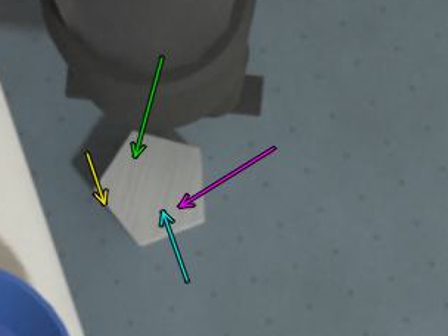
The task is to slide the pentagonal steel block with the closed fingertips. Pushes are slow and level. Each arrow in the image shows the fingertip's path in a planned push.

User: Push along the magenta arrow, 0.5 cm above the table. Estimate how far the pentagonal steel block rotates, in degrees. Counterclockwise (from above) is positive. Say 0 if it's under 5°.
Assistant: -20
